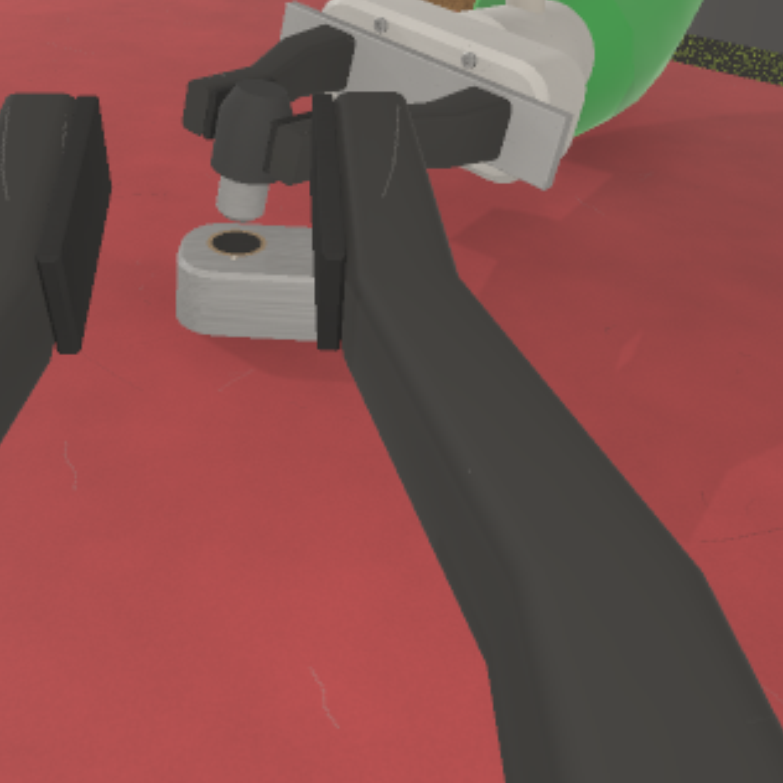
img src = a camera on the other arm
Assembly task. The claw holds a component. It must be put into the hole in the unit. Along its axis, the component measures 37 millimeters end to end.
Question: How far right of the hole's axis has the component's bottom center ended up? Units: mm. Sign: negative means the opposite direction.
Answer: 0.3
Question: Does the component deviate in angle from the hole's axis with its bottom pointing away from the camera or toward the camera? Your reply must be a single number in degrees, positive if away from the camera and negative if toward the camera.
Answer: 3.5
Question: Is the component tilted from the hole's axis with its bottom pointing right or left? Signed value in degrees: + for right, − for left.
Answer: -7.6
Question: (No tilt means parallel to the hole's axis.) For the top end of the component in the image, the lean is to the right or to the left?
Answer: right
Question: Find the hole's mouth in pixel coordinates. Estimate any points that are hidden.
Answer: [236, 242]
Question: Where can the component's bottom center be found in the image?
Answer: [238, 214]
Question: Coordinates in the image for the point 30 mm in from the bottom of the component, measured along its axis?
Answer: [257, 112]
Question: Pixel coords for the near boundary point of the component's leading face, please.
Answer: [238, 222]
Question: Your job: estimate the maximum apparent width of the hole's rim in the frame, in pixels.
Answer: 50 px
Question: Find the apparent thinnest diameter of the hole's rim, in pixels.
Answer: 22 px
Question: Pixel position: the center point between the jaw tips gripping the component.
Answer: [238, 131]
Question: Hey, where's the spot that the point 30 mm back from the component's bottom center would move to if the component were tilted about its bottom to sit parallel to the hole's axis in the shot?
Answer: [242, 108]
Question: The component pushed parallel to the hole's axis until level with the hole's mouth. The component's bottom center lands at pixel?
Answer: [238, 243]
